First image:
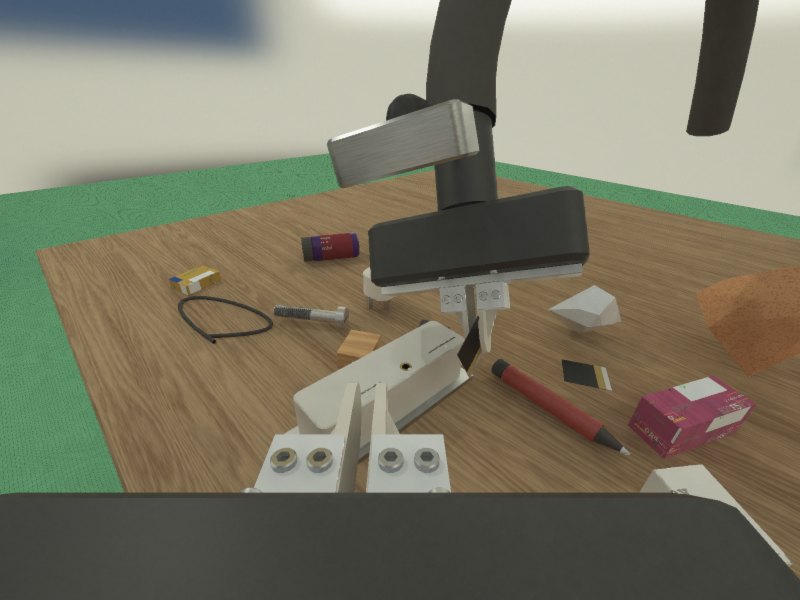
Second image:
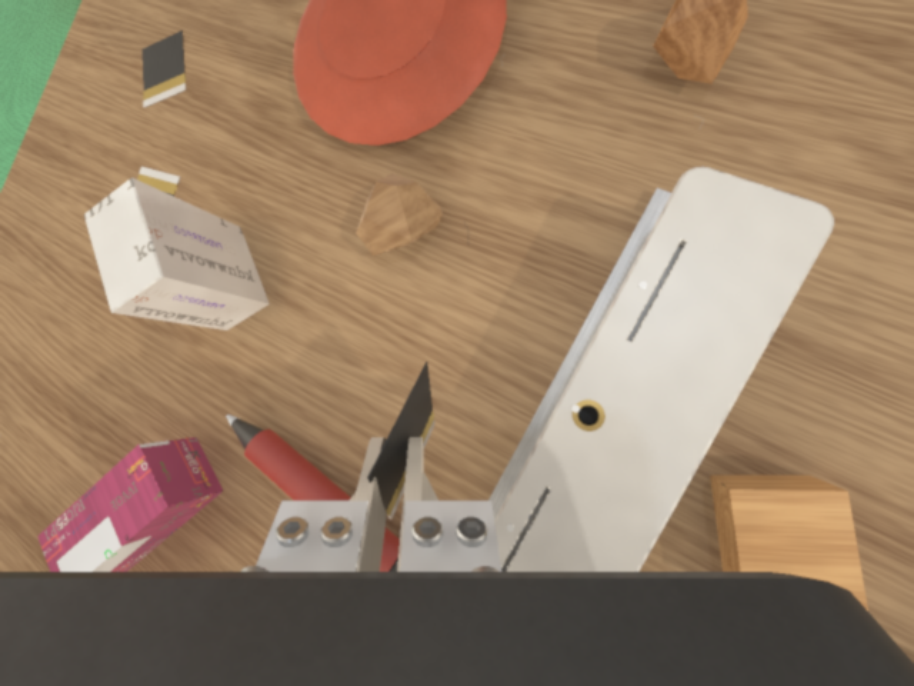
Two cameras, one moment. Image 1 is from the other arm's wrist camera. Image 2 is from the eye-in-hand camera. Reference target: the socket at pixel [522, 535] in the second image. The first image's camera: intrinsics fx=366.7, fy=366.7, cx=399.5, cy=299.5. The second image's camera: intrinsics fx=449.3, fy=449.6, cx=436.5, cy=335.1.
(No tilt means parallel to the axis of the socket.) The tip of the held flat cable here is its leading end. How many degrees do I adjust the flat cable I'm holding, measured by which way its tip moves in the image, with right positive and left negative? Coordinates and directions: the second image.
13.7°
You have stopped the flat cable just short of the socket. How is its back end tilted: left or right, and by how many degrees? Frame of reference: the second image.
Right, 13.7°
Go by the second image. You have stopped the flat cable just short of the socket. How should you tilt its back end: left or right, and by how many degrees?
Left, 13.7°
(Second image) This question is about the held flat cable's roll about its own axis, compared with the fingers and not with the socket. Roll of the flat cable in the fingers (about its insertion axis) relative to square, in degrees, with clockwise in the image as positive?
23.2°
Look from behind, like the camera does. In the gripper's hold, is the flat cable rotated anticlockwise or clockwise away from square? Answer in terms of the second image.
It's rotated clockwise by 23.2 degrees.
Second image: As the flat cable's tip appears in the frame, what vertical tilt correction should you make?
Tip tilted up
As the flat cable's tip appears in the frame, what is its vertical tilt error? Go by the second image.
Tip tilted down
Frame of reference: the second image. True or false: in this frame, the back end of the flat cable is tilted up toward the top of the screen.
True
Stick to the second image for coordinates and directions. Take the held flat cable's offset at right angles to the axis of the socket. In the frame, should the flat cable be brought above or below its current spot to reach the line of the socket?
Below
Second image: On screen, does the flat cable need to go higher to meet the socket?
No
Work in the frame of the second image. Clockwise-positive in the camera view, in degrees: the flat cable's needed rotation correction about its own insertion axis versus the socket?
10.9°
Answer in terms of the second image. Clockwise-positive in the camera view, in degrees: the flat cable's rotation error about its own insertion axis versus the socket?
-10.9°
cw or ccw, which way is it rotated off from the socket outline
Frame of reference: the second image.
ccw
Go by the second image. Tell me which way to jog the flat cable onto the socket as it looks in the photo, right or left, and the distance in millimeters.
Right, 29.8 millimeters
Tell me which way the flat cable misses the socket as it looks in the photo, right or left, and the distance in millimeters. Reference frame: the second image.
Left, 29.8 millimeters
